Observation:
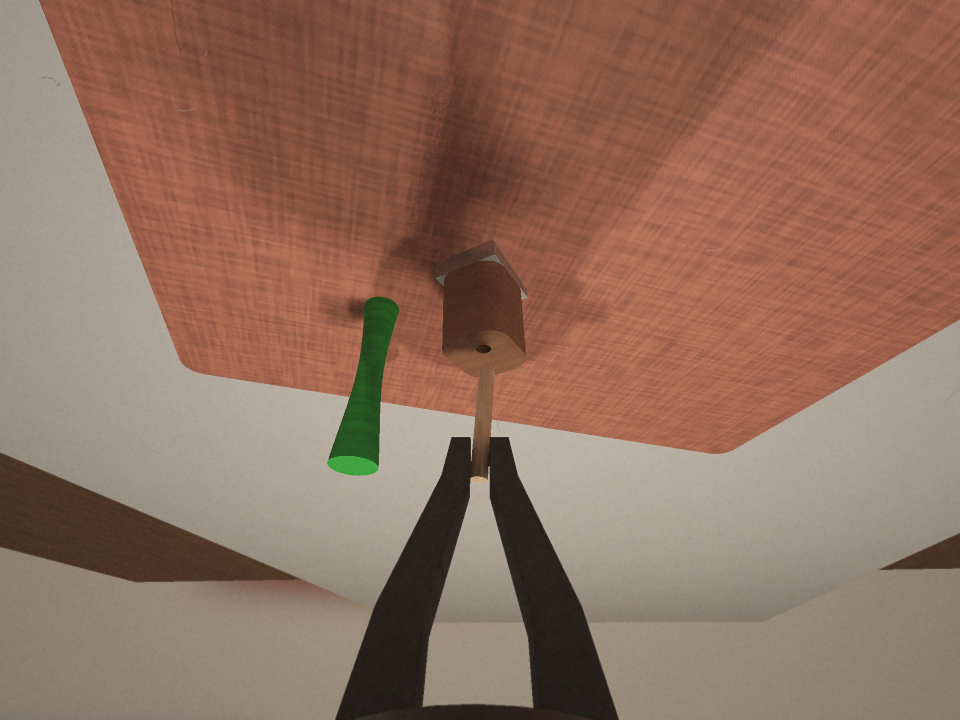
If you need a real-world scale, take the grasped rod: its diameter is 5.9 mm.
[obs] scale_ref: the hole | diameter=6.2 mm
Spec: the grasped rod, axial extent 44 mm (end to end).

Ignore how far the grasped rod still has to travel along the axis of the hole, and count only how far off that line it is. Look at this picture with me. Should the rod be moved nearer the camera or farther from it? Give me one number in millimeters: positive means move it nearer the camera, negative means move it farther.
-4.0 mm

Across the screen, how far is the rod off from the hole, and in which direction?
1.3 mm to the right

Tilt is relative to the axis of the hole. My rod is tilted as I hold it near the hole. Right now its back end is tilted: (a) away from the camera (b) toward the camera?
b

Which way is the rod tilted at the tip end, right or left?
Right
